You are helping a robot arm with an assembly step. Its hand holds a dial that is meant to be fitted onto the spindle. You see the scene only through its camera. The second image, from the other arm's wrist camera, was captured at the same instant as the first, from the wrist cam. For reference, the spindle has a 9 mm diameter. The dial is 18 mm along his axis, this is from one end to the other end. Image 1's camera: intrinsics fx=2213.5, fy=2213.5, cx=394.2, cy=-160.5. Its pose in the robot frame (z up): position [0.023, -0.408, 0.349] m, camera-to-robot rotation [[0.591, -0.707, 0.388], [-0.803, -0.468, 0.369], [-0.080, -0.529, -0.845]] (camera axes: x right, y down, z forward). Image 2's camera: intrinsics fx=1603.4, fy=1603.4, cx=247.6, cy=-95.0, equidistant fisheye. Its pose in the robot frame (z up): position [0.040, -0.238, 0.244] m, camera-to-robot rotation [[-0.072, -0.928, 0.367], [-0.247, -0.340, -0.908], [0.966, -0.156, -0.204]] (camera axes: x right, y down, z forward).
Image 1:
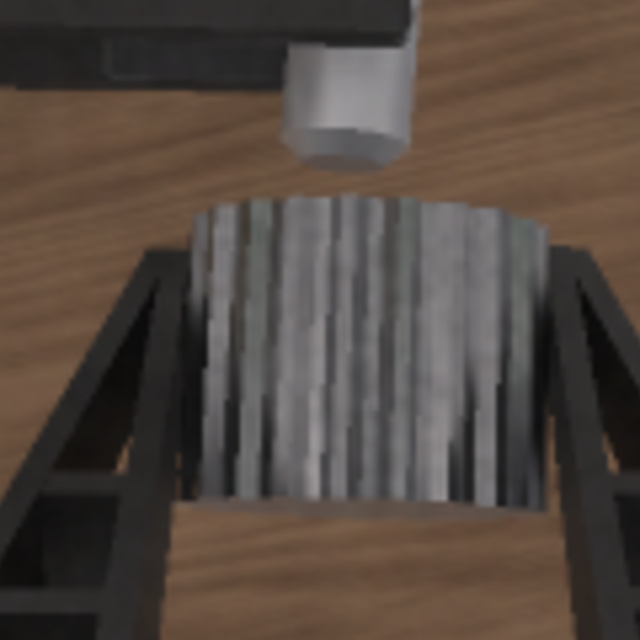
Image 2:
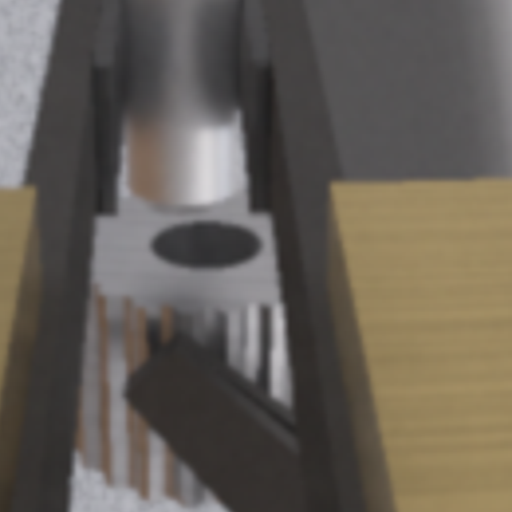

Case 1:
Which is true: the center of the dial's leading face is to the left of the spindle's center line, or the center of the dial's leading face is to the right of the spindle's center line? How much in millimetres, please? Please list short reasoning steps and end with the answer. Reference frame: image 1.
Leading end at (370, 229), spindle at (342, 164)
Gap along the axis ≈ 4.6 mm
Pushed straight on, it lands at (375, 161)
Its miss has a component of 32.8 px to the right
Scale that way ≈ 14.67 px/mm
Offset = 32.8 / 14.67 = 2.2 mm
Answer: Right, 2.2 mm
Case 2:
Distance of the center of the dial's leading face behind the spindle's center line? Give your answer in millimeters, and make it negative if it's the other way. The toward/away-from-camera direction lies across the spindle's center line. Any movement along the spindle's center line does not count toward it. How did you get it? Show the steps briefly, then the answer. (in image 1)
Image 1: leading end at (370, 229), spindle at (342, 164)
Image 2: leading end at (206, 244), spindle at (181, 202)
Let g be the gap along the axis, d the offset away from image 1's camera, and s the offset to the right in image 1
s ≈ 2.2 mm
In image 1 it looks 4.1 mm out along the axis: 0.98 g + 0.2 d = 4.1
In image 2 it looks 2.0 mm across the axis (right is positive): -1.0 d + 0.09 s = 2.0
Solving: g = 4.6 mm, d = -1.8 mm
Answer: -1.8
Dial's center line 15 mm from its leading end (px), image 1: (362, 460)
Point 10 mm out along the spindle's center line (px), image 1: (330, 311)
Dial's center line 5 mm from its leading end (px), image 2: (206, 298)
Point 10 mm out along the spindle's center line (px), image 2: (182, 314)
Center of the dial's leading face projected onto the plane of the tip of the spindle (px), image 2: (206, 192)
